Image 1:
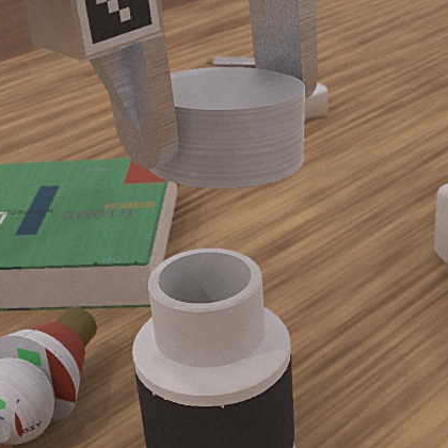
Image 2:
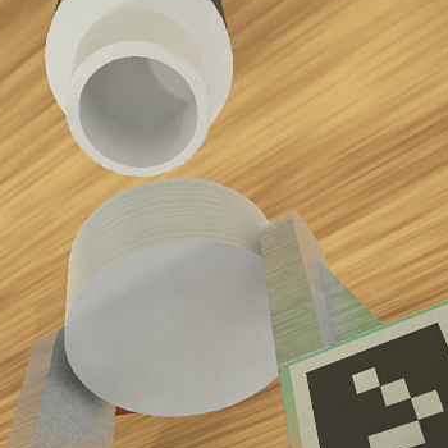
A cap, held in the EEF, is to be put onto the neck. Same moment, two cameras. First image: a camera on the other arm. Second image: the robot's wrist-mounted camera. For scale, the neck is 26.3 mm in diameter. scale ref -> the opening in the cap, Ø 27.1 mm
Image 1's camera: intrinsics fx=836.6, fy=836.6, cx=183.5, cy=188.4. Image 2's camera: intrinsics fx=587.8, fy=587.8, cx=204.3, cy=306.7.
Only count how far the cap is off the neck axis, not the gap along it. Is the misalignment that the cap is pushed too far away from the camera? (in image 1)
No
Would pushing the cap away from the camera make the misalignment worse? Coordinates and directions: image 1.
No
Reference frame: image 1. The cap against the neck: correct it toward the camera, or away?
away
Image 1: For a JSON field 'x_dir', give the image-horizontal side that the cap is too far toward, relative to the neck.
right
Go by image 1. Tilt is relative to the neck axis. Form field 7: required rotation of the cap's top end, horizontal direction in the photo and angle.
Left, 3.7°
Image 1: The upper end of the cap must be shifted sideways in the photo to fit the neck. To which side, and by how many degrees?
Left, 3.7°
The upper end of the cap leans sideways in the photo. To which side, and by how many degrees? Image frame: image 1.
Right, 3.7°
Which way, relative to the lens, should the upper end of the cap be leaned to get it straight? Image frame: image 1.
Toward the lens
